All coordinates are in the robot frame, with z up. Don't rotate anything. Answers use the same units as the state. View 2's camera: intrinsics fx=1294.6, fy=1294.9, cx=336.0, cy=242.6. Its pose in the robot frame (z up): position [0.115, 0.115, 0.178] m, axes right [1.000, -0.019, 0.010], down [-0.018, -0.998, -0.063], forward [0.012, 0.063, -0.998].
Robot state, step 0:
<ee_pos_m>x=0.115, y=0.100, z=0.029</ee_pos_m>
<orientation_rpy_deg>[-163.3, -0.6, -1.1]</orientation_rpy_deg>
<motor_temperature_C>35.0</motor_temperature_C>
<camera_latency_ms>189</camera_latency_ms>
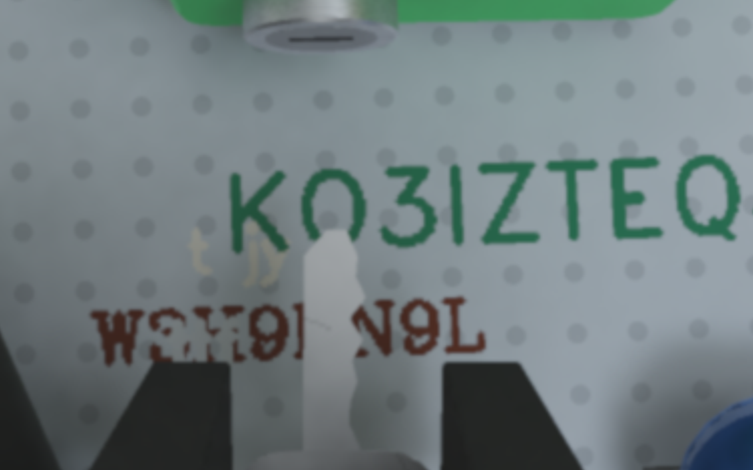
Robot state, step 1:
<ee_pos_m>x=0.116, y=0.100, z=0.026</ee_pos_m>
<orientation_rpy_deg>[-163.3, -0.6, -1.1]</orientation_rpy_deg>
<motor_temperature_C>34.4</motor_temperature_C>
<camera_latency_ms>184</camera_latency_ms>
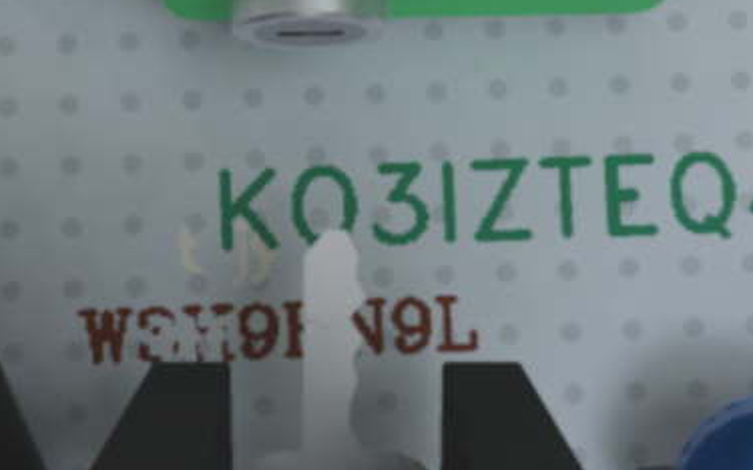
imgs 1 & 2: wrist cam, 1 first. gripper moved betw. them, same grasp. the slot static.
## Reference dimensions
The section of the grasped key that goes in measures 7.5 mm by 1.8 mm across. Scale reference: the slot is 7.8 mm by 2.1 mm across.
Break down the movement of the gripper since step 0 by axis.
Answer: x=0.001, y=0.000, z=-0.003

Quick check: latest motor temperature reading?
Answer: 34.4 C

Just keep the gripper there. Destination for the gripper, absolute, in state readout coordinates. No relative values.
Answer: x=0.116, y=0.100, z=0.026

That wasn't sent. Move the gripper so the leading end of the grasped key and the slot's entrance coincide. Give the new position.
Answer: x=0.113, y=0.123, z=0.026
